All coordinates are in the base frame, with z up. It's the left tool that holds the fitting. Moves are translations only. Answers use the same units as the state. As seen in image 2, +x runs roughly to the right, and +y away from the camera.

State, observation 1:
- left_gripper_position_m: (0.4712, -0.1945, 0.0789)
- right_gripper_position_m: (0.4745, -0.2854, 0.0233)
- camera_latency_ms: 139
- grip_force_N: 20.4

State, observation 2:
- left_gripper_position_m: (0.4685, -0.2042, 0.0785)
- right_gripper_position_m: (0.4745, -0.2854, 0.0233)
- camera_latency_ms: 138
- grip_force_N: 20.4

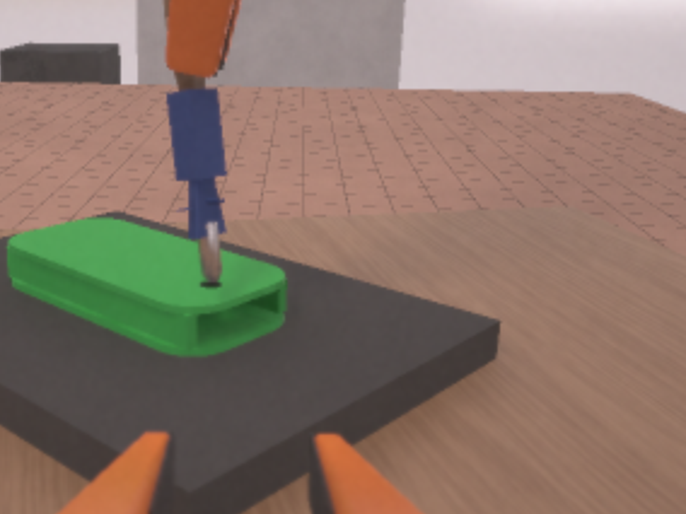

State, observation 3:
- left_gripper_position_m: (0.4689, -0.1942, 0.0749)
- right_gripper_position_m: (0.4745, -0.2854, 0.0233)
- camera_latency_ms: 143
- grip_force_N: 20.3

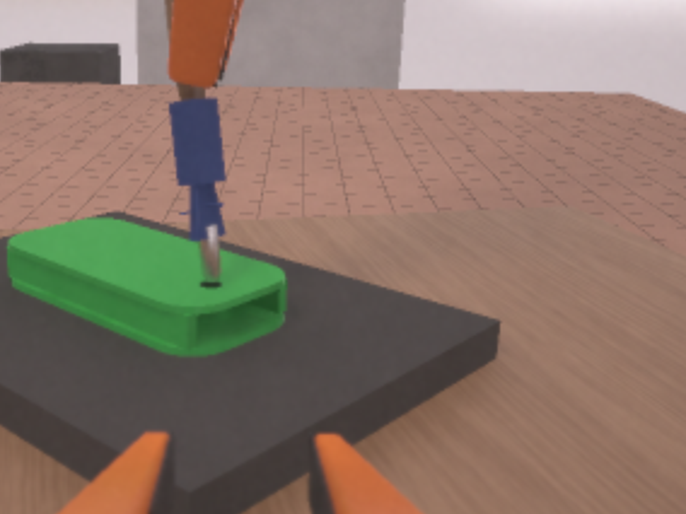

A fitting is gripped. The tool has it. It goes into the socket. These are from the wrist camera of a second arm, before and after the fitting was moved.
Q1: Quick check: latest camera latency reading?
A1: 143 ms
